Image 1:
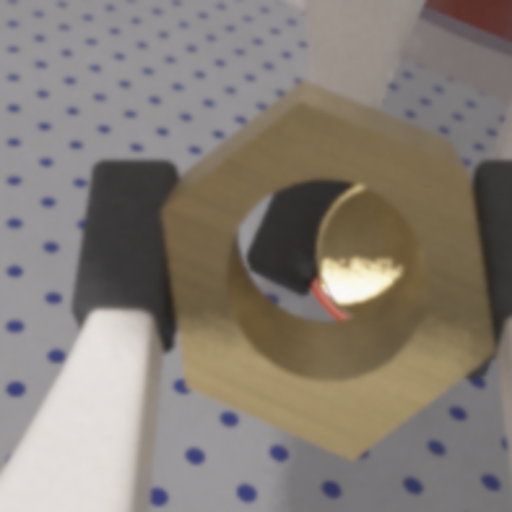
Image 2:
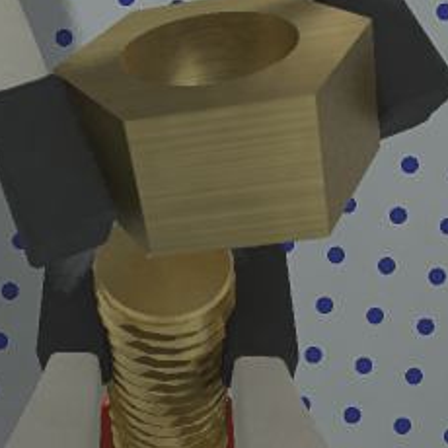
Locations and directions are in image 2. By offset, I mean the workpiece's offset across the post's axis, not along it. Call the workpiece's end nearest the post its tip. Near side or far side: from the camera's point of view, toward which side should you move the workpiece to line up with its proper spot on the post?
Near side
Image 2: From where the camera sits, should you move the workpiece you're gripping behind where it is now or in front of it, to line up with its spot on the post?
In front
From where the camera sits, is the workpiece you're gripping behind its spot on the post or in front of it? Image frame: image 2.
Behind
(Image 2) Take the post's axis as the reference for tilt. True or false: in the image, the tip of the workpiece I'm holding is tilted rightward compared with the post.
True
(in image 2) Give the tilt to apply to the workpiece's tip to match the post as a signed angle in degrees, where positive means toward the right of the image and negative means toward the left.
-9°
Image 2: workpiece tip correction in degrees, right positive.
-9
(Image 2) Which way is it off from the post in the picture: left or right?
Right
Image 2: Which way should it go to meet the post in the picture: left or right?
Left
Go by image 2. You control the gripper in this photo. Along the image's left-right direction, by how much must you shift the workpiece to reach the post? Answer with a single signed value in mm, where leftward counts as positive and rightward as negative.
+7 mm
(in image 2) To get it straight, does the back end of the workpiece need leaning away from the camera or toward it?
Toward the camera
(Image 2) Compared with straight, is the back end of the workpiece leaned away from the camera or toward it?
Away from the camera
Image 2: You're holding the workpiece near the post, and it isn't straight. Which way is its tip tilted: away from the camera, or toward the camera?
toward
